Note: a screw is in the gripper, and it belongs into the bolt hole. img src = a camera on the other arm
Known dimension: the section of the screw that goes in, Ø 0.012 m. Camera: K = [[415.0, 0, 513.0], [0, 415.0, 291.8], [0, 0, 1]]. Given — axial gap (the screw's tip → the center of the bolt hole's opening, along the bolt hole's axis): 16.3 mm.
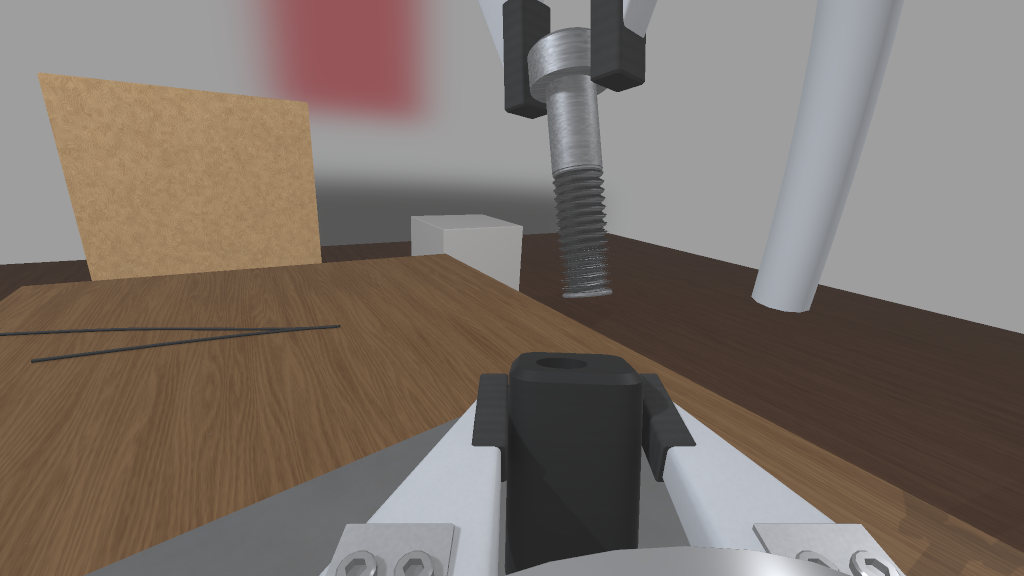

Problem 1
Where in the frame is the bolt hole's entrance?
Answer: (561, 362)
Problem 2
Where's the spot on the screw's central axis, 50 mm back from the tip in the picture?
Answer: (569, 79)
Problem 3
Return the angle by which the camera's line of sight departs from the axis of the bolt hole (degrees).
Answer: 78 deg
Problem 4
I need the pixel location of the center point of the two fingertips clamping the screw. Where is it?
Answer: (568, 99)
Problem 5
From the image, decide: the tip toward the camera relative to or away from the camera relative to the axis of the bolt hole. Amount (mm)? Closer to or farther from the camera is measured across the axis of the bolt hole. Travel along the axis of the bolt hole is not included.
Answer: toward, 1 mm
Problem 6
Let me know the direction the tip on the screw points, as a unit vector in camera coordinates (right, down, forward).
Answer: [0.09, 1.00, 0.03]
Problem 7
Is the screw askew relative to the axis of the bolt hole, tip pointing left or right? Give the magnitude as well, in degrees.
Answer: right, 6 deg
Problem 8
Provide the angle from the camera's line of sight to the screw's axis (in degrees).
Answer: 87 deg
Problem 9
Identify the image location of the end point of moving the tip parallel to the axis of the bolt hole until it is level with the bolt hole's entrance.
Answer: (585, 364)
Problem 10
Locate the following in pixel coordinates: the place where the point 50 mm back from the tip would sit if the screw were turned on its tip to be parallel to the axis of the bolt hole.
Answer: (593, 78)
